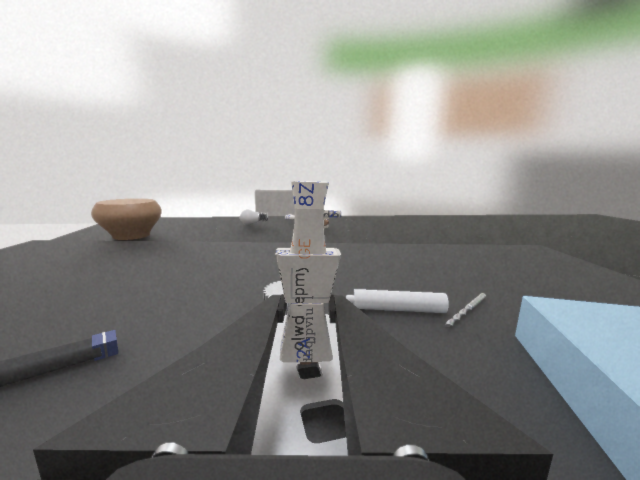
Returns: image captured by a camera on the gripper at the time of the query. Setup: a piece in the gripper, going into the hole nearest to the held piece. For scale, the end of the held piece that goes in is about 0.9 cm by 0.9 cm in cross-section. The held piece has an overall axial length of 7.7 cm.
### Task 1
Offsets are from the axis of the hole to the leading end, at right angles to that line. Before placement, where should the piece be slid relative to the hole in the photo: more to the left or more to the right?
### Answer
It should be slid more to the right.

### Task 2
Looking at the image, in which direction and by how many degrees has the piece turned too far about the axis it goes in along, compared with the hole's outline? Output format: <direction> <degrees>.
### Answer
clockwise 10

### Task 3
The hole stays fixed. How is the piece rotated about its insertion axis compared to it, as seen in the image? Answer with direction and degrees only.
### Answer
clockwise 10 degrees

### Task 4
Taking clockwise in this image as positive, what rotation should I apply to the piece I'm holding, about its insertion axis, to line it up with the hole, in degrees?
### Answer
-10°

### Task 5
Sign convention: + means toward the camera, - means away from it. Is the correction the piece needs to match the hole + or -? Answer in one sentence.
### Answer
The correction is +.
